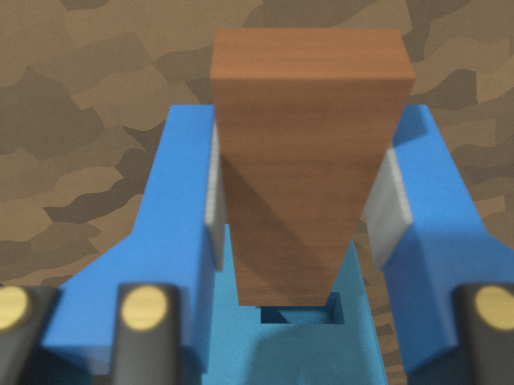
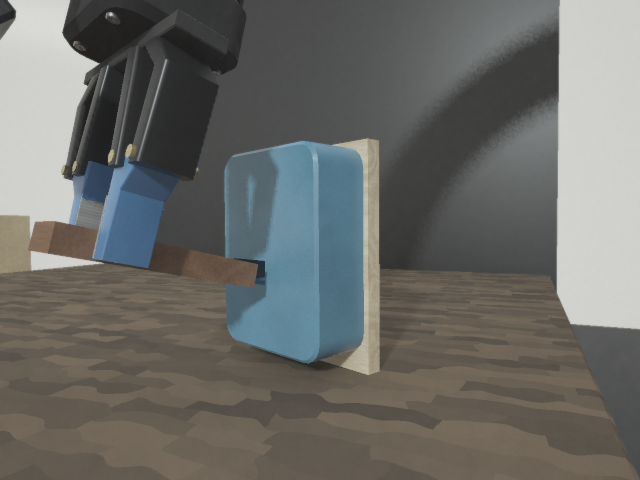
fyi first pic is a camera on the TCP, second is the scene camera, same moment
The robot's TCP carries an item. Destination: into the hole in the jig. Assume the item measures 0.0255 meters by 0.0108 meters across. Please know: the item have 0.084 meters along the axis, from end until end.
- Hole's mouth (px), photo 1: [301, 307]
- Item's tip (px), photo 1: [281, 288]
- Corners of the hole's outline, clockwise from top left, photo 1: [260, 291], [339, 292], [345, 324], [260, 323]
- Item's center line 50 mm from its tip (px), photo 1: [292, 197]
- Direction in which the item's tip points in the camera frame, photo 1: [0.00, 0.59, 0.81]
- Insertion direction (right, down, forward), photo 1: [-0.02, 0.76, 0.65]
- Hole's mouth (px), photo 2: [248, 271]
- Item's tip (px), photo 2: [239, 273]
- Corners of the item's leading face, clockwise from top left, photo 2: [226, 261], [258, 264], [253, 288], [222, 282]
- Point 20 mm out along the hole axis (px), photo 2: [213, 274]
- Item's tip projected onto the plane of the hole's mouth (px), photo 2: [257, 272]
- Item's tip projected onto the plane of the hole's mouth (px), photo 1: [279, 306]
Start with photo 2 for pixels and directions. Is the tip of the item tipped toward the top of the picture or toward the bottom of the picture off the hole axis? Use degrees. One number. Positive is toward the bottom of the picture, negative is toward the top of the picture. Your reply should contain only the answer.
13.3
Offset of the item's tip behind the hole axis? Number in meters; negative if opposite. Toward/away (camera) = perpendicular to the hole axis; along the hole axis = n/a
-0.007
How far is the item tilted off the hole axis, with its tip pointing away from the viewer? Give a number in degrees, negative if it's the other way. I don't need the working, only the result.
2.8
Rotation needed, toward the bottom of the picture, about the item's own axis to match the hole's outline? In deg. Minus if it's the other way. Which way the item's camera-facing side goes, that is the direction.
0.0
